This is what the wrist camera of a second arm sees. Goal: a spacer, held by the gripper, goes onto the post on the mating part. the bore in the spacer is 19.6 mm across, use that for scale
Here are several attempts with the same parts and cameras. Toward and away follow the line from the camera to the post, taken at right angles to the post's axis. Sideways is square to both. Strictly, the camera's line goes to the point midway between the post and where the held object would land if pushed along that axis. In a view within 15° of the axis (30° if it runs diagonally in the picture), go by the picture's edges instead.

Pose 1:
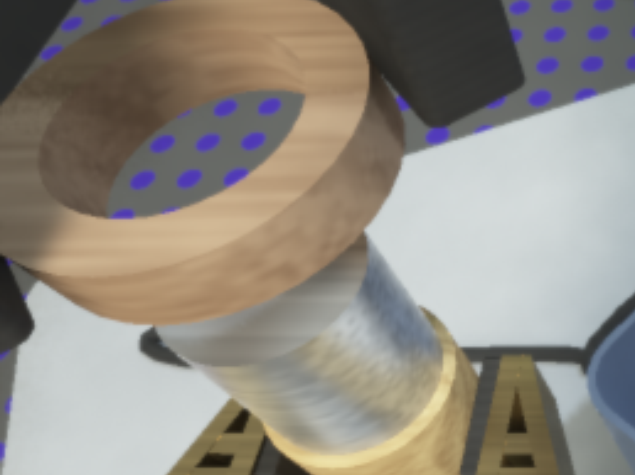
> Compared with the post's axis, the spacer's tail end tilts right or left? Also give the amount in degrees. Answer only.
2 degrees left
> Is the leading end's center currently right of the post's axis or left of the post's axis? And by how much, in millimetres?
3.5 mm right
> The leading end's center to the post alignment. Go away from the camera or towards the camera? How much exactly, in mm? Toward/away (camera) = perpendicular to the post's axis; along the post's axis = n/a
0.3 mm towards
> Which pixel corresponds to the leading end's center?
(230, 174)
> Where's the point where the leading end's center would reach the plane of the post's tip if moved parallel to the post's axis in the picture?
(295, 250)

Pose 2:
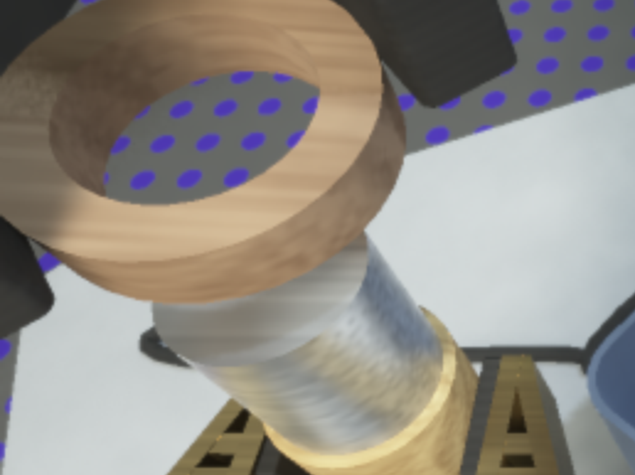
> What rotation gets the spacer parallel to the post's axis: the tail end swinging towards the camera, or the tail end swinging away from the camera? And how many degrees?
7 degrees away
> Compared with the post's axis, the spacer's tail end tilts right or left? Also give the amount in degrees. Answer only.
1 degree right
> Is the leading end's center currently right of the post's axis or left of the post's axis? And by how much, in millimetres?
4.6 mm right
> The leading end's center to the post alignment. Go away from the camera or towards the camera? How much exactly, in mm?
4.0 mm towards
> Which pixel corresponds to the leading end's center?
(230, 156)
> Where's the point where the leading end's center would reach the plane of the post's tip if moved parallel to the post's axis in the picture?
(286, 223)

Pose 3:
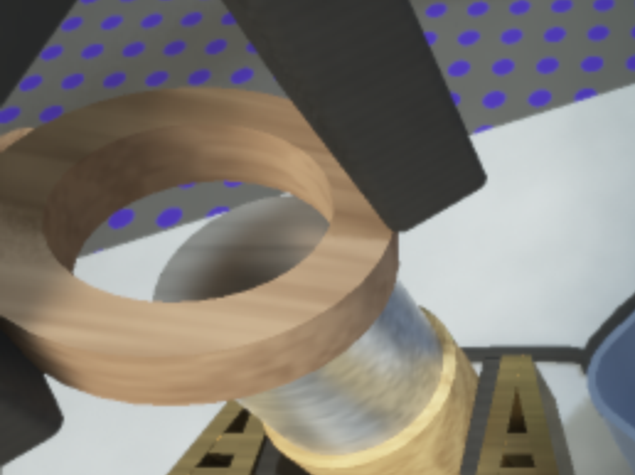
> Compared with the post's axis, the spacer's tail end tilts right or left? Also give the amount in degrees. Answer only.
16 degrees right
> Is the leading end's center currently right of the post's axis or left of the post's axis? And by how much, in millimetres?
2.0 mm left
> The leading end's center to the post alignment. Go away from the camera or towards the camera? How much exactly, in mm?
0.6 mm away
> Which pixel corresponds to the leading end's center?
(215, 261)
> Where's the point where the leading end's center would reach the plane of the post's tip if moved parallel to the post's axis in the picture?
(246, 292)

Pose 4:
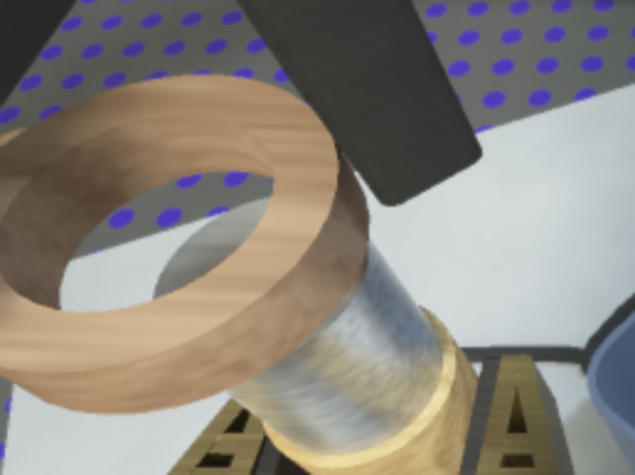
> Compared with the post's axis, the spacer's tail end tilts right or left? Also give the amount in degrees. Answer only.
2 degrees right
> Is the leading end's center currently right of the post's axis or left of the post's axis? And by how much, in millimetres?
3.2 mm left
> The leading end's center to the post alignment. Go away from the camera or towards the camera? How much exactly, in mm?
0.5 mm away
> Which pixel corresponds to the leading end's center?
(190, 258)
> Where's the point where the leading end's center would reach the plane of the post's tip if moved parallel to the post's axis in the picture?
(234, 300)

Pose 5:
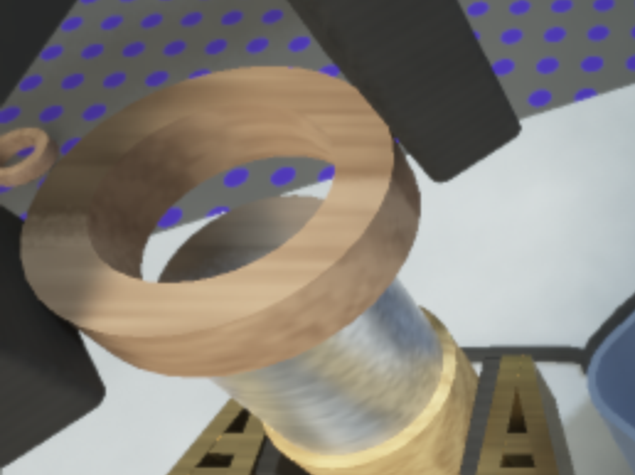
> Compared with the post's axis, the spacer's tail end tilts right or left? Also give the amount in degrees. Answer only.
1 degree right
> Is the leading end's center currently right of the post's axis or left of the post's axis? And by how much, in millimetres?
1.9 mm right
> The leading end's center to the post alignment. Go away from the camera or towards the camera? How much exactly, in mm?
1.2 mm towards
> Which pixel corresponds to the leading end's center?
(257, 236)
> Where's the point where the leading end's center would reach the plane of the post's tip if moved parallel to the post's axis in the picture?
(274, 255)

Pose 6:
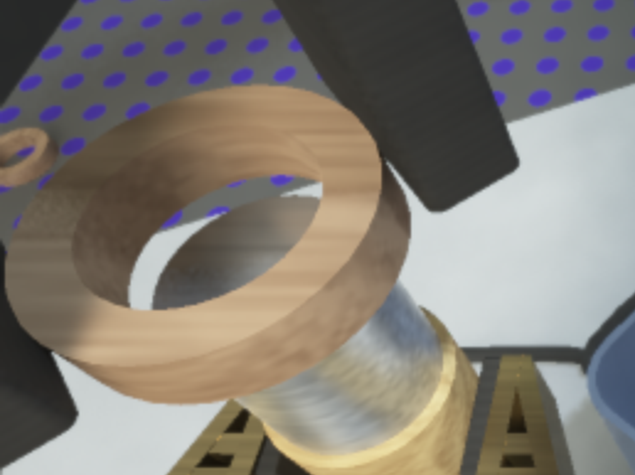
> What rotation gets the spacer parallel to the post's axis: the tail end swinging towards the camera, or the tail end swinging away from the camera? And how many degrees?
0 degrees
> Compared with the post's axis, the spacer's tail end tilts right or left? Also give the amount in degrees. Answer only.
0 degrees
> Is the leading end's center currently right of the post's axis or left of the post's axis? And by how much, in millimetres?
0.0 mm
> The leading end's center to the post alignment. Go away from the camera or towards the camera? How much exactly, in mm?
0.0 mm
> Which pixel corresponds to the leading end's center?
(246, 258)
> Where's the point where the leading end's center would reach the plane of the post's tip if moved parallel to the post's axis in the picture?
(262, 275)

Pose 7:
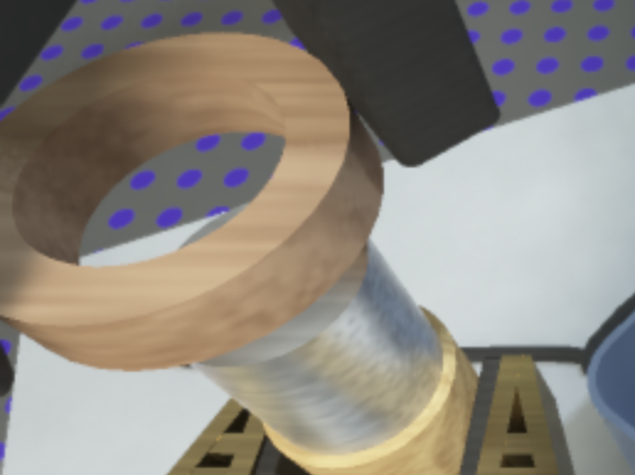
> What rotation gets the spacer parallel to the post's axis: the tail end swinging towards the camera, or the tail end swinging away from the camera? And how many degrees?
0 degrees
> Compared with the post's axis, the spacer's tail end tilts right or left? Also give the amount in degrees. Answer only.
0 degrees
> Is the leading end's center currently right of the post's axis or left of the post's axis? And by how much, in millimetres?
0.1 mm left
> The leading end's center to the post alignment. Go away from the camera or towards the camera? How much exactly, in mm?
0.1 mm away
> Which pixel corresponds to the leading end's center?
(206, 217)
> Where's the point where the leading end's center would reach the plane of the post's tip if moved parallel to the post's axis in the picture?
(262, 276)

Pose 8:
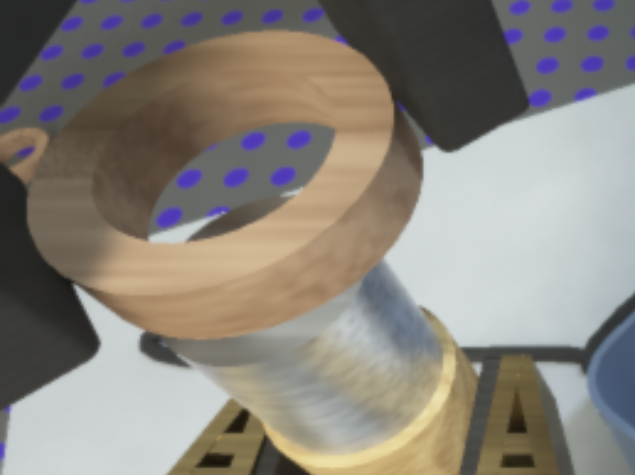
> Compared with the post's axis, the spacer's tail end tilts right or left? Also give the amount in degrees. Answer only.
1 degree left
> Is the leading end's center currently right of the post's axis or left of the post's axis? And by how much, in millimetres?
4.2 mm right
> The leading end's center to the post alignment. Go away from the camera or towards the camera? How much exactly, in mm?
2.9 mm towards
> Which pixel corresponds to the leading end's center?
(262, 200)
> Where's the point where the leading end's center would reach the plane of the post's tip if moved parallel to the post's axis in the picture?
(288, 231)
